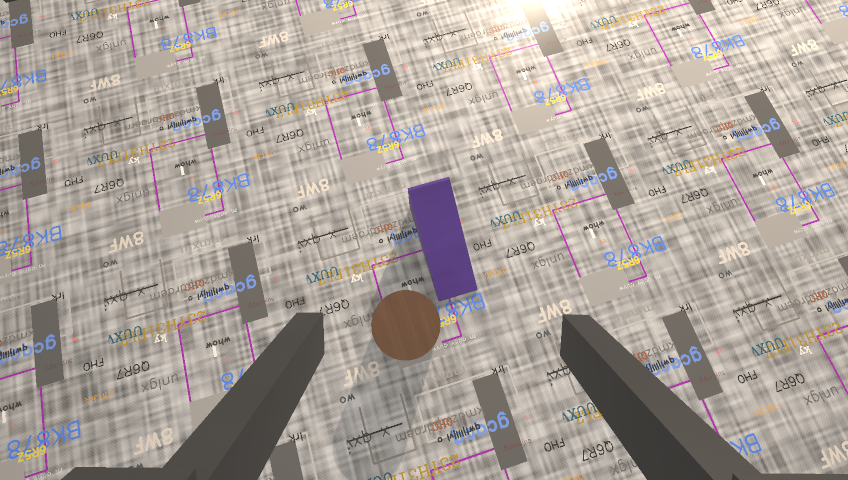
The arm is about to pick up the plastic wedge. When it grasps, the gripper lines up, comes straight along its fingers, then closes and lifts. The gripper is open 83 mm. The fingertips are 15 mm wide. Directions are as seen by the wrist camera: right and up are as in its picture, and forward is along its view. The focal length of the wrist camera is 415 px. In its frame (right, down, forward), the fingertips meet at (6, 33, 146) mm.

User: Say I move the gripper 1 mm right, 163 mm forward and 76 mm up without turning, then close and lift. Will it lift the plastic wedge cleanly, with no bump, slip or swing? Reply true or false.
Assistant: true

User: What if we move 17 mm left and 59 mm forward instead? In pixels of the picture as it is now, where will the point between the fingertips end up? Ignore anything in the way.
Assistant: (403, 306)

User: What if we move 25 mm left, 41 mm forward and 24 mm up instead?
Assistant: (383, 259)

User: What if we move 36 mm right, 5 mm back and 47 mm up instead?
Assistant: (549, 199)

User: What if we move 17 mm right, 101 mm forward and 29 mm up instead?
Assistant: (463, 246)
